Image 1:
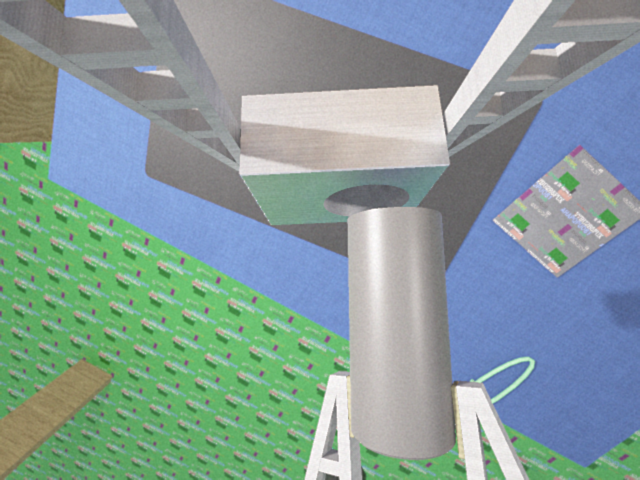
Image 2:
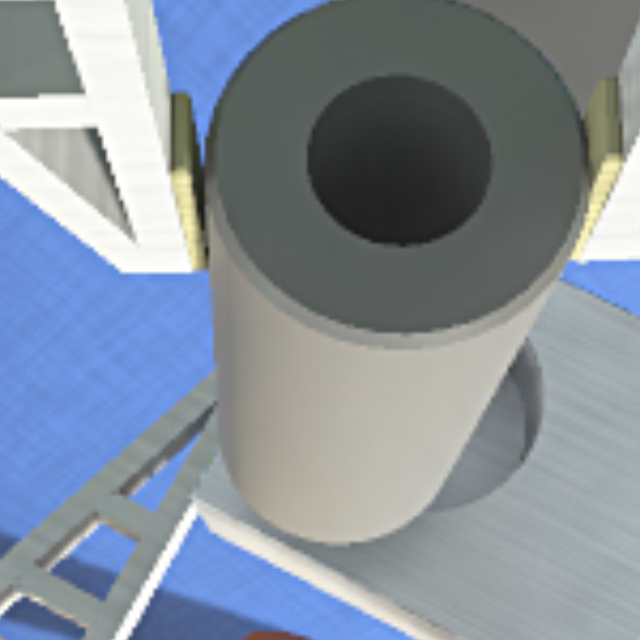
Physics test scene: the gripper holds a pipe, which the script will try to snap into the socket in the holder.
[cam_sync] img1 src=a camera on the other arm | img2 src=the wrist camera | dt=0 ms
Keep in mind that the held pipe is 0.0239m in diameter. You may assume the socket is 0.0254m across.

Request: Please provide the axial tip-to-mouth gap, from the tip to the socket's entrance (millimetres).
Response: 8.4
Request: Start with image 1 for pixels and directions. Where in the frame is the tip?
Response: [393, 218]
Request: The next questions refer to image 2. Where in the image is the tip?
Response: [337, 427]
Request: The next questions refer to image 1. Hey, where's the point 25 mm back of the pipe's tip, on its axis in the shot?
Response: [396, 315]
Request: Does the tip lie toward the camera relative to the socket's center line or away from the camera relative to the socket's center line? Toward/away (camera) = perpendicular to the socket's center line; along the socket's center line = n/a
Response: toward
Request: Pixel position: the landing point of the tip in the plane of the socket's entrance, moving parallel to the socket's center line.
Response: [390, 189]
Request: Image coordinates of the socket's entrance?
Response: [365, 202]
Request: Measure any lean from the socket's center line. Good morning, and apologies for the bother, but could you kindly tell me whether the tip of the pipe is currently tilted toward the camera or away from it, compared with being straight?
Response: Toward
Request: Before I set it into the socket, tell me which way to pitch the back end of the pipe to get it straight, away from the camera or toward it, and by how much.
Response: Toward the camera by 5.3°
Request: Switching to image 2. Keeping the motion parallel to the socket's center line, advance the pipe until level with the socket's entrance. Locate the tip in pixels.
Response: [338, 446]
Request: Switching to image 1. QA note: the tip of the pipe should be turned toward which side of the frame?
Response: Left
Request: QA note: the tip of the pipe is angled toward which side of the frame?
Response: Right
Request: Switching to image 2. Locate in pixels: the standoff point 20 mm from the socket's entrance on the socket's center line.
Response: [436, 336]
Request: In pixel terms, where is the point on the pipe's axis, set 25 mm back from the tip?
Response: [359, 331]
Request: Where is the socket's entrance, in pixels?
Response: [424, 395]
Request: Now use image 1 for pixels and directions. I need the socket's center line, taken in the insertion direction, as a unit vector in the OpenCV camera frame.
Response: [-0.04, -0.97, 0.25]
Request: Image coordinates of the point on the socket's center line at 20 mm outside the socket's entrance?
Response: [371, 268]
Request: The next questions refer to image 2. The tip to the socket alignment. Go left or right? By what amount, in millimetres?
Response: 9.2 mm right
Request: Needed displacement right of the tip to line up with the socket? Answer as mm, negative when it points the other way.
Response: 9.2
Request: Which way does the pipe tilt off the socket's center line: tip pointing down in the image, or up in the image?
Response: down
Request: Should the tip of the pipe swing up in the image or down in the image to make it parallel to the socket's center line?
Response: up
